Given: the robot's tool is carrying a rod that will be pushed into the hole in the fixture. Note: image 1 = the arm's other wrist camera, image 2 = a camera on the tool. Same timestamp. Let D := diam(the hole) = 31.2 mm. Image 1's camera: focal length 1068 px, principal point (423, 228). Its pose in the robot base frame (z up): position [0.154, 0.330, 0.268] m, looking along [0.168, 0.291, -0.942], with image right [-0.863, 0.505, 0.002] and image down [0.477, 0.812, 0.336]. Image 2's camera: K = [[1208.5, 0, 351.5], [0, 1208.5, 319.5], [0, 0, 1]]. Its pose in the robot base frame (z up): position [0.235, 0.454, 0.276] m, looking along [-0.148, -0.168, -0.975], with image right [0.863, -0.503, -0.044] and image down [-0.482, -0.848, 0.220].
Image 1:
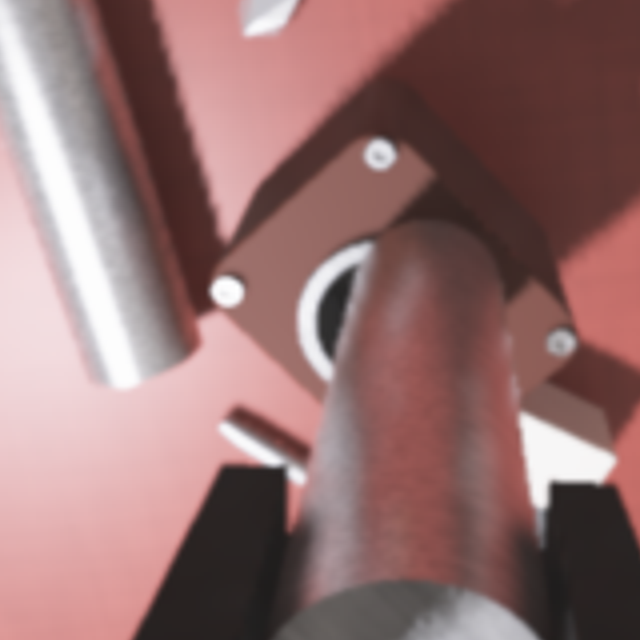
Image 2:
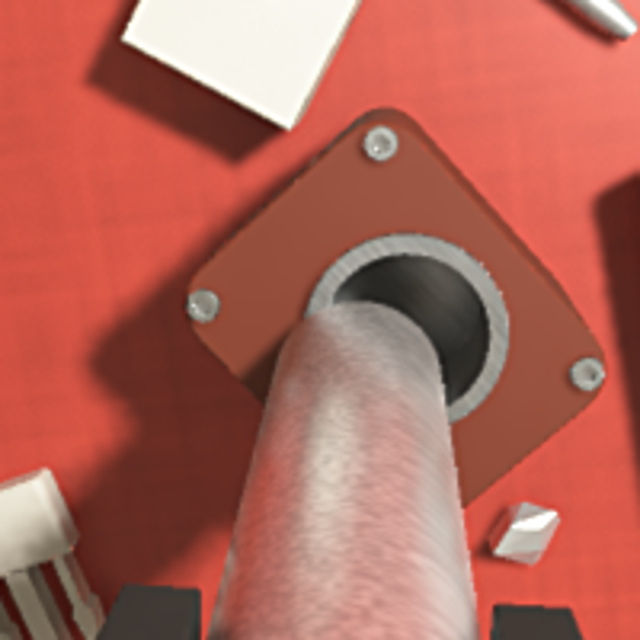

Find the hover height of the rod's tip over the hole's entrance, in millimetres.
1
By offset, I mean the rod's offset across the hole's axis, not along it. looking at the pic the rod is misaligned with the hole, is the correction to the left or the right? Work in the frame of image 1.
to the left
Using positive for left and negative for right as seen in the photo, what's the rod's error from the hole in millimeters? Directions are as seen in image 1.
-9 mm
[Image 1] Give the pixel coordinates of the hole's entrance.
(386, 324)
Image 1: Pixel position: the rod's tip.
(427, 290)
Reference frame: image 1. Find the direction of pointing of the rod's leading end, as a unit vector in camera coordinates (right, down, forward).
[0.02, -0.28, 0.96]
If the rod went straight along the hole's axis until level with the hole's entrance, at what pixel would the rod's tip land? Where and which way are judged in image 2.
(357, 380)
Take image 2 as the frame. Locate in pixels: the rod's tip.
(357, 381)
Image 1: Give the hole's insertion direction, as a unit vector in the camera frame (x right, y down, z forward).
[0.00, -0.34, 0.94]
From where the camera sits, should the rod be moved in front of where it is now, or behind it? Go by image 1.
behind
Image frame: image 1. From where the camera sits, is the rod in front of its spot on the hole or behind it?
in front
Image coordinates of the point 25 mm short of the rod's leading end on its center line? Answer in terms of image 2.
(355, 431)
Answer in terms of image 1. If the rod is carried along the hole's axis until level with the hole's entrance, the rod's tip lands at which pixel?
(427, 288)
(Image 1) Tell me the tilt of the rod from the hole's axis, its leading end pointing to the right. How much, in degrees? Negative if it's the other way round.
1.4
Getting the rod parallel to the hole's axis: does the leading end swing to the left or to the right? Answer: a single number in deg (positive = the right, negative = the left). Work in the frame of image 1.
-1.4
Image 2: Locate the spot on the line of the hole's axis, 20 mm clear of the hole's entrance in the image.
(405, 364)
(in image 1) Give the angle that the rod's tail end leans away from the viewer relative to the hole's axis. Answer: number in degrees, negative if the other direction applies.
-3.4
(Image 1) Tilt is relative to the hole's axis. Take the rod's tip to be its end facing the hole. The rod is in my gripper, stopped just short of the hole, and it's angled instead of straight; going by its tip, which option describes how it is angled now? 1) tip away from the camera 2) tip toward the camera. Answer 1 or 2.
1
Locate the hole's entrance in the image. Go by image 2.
(405, 336)
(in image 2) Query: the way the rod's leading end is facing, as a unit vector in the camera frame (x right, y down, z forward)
[0.02, -0.28, 0.96]
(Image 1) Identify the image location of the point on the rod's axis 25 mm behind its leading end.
(425, 334)
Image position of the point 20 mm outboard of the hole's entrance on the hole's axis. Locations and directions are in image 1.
(383, 367)
